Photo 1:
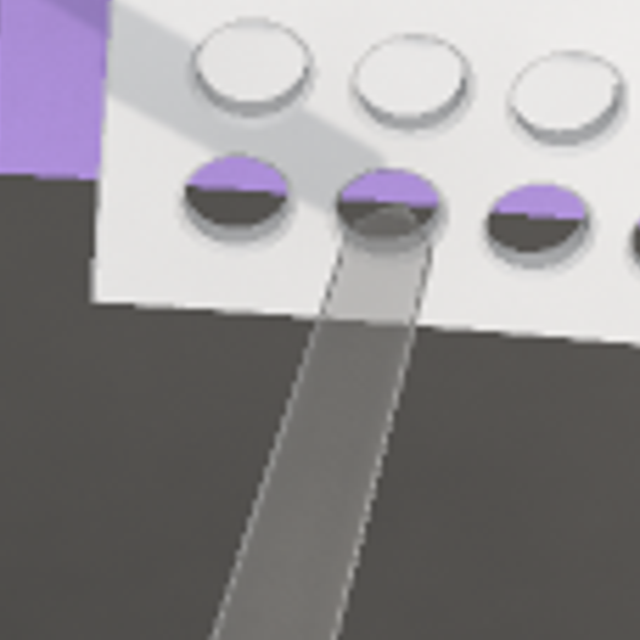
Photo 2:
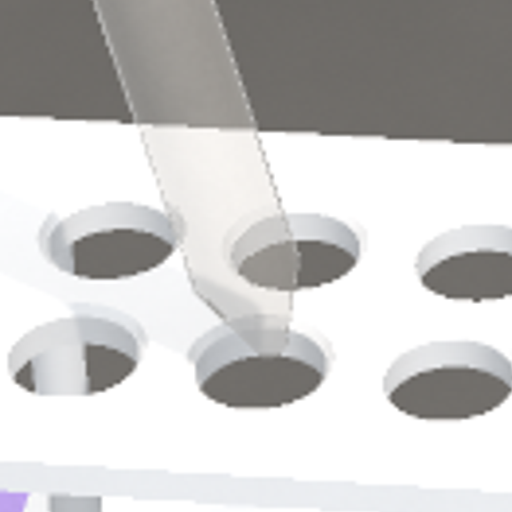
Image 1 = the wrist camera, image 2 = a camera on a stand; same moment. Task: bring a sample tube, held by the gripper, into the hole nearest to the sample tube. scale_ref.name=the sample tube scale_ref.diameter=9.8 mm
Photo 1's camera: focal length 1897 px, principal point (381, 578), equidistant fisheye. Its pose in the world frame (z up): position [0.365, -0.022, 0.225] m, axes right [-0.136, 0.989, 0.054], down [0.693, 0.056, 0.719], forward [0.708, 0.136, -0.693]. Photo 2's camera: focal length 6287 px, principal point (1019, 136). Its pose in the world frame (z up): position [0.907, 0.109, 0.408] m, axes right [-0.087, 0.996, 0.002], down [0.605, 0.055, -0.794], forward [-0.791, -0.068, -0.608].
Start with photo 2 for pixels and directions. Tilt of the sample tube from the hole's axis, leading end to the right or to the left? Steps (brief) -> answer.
Leading end at (272, 350)
30 mm back along its center line: (178, 73)
If it were straight, that would be at (248, 82)
The difference has a component of 69.0 px to the left
At about 11.72 px/mm, that's 69.0 / 11.72 = 5.9 mm
Its tail end leans asin(5.9 / 30) = 11° that way, so its leading end points to the right
Answer: right

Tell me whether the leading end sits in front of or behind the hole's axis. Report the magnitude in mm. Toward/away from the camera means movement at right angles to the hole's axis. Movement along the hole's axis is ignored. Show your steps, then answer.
Photo 2: leading end at (272, 350), hole at (260, 361)
Photo 1: leading end at (399, 212), hole at (388, 218)
Let g be the gap along the axis, d the offset away from photo 2's camera, and s the offset to the right in photo 2
s ≈ 1.2 mm
In photo 2 it looks 0.9 mm out along the axis: 0.78 g + 0.63 d = 0.9
In photo 1 it looks -0.5 mm out along the axis: 0.58 g - 0.82 d - 0.02 s = -0.5
Solving: g = 0.4 mm, d = 0.9 mm
Answer: behind, 0.9 mm

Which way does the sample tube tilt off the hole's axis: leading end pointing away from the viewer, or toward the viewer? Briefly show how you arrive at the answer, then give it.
If it were straight, the sample tube would be seen about 51° from end-on
It's seen about 58° from end-on
Its tail end leans 58 - 51 = 7° away from the viewer, so its leading end points toward the viewer
Answer: toward

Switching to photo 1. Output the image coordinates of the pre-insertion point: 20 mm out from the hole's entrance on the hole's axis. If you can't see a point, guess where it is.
(399, 330)

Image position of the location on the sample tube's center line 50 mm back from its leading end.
(317, 491)

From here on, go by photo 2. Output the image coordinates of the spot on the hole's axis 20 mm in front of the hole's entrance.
(243, 184)

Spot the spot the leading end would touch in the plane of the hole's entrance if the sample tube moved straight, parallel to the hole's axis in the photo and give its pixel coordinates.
(273, 354)

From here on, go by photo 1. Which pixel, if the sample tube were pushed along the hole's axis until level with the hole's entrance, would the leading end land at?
(398, 210)
